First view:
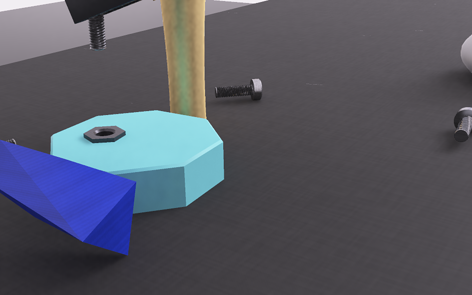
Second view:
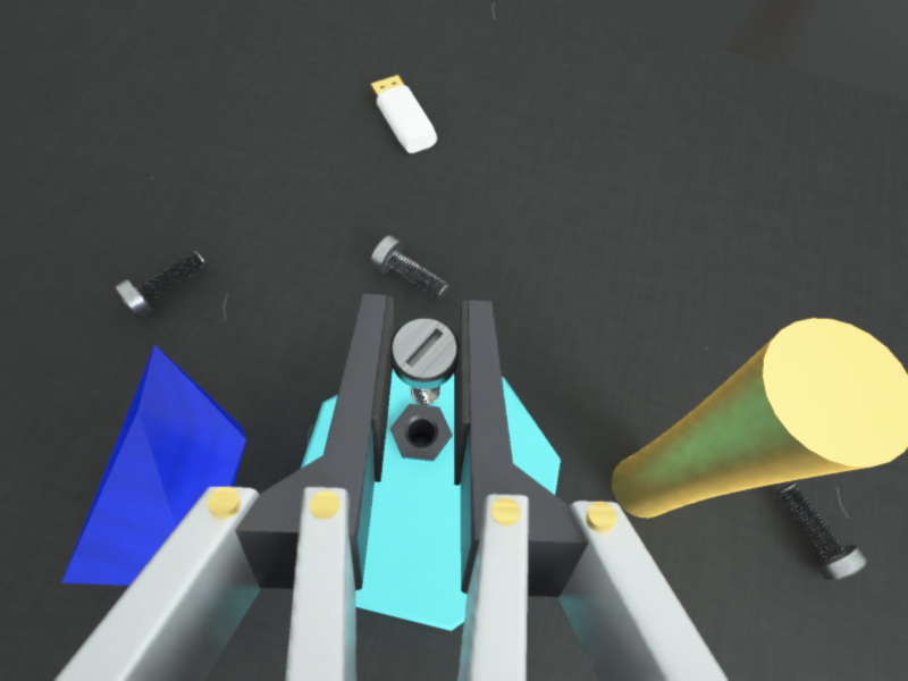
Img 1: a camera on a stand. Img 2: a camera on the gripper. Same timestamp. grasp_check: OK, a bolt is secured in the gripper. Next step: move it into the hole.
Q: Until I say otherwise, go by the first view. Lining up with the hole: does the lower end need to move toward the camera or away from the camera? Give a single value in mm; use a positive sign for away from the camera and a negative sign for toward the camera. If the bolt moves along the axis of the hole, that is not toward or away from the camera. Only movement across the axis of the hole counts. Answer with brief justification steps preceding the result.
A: The first view: lower end at [98, 48], hole at [104, 132]
The second view: lower end at [425, 391], hole at [421, 431]
Let g be the gap along the axis, d the offset away from the first view's camera, and s the offset to the right in the first view
s ≈ 1.1 mm
In the first view it looks 40.7 mm out along the axis: 0.94 g + 0.33 d = 40.7
In the second view it looks 0.6 mm across the axis (right is positive): 0.86 d + 0.52 s = 0.6
Solving: g = 43.3 mm, d = 0.0 mm
Final answer: 0.0

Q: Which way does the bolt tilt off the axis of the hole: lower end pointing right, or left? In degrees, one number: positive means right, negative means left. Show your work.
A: Lower end at [98, 48]
10 mm back along its center line: [96, 27]
If it were straight, that would be at [96, 27]
The difference has a component of 0.4 px right
At about 2.13 px/mm, that's 0.4 / 2.13 = 0.2 mm
Its top leans asin(0.2 / 10) = 1° that way, so its lower end points left
Final answer: -1

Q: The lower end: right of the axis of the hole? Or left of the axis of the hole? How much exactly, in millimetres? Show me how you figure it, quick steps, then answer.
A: Lower end at [98, 48], hole at [104, 132]
Gap along the axis ≈ 43.2 mm
Pushed straight in, it lands at [106, 131]
Its miss has a component of 2.1 px right
Scale that way ≈ 2.0 px/mm
Offset = 2.1 / 2.0 = 1.0 mm
Final answer: Right, 1.0 mm
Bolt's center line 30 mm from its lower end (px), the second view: [424, 351]
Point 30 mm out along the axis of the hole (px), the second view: [422, 403]
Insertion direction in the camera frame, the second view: [-0.07, 0.40, 0.92]
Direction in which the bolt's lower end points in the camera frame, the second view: [-0.04, 0.36, 0.93]
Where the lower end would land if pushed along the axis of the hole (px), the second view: [423, 433]
